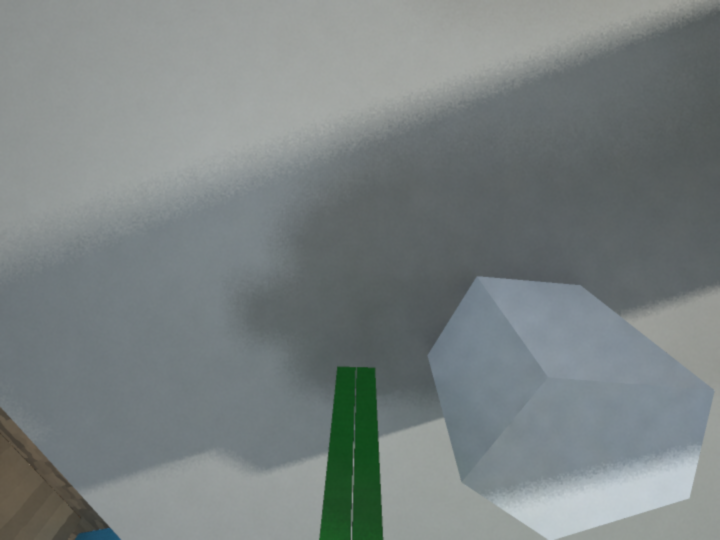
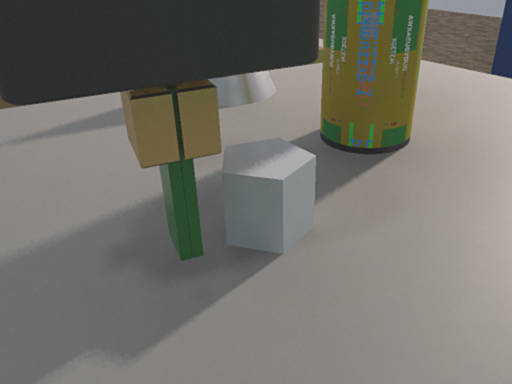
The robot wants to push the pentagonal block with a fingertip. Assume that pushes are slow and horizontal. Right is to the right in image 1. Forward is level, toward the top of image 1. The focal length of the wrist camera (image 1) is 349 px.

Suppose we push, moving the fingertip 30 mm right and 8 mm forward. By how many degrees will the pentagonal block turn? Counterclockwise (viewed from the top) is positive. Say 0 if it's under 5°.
0

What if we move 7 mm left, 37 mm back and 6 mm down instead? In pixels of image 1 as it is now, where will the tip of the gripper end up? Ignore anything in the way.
(335, 465)

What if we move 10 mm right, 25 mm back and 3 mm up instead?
(388, 467)

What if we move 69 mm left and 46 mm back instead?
(158, 497)

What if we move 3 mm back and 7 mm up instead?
(354, 424)

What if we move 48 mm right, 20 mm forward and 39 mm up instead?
(639, 482)

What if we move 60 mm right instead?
(561, 399)
